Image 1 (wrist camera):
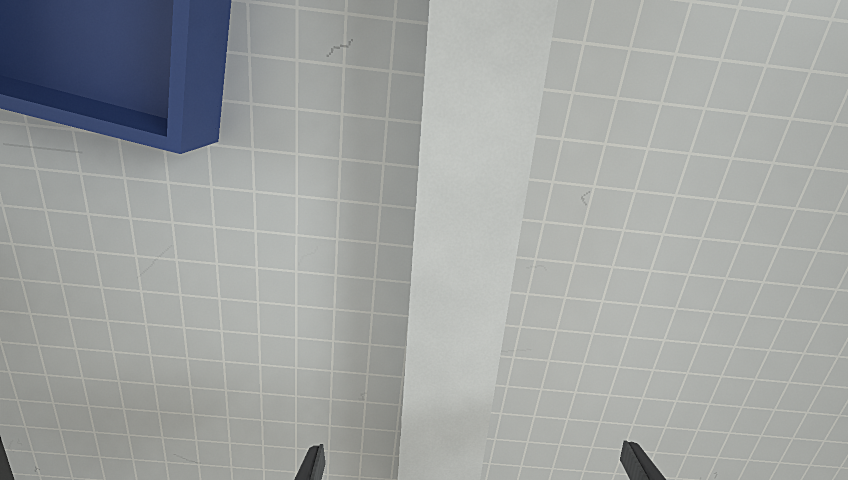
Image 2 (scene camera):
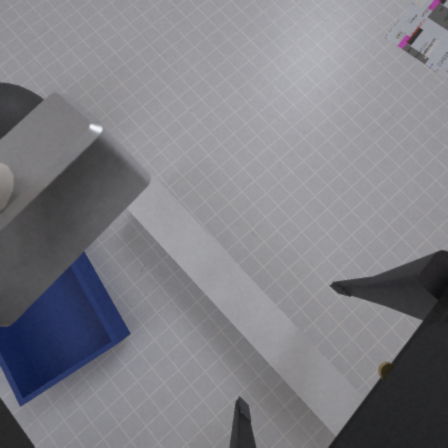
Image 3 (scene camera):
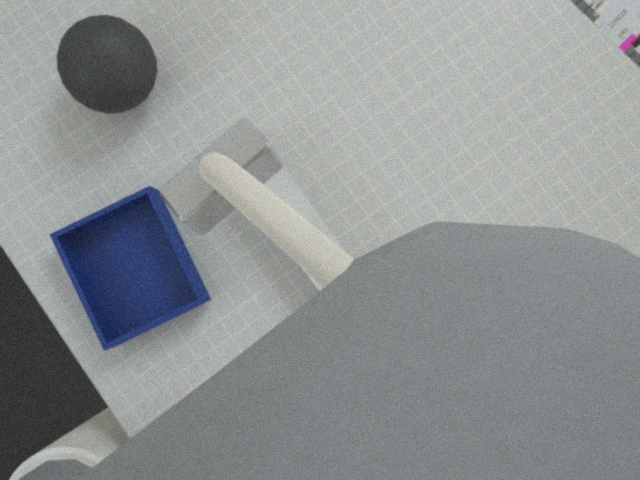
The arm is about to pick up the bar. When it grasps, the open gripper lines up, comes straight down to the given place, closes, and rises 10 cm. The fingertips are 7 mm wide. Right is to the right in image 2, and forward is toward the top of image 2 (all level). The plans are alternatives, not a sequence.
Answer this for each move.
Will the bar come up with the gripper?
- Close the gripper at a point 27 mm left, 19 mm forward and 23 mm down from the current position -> No
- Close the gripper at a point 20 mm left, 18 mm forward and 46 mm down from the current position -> Yes
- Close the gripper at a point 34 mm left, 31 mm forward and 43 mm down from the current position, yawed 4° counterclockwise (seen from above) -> Yes
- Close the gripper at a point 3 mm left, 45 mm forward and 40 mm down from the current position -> No
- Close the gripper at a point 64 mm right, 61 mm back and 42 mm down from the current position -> No
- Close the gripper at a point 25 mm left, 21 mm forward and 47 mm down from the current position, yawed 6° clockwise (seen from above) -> Yes
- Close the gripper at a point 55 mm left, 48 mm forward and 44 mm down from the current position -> Yes
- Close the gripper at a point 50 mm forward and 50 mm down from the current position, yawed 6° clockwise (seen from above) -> No
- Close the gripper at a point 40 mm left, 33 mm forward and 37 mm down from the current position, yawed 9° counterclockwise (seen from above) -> Yes
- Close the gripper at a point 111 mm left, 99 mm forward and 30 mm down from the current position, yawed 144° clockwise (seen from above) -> No
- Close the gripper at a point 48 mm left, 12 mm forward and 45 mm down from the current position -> Yes
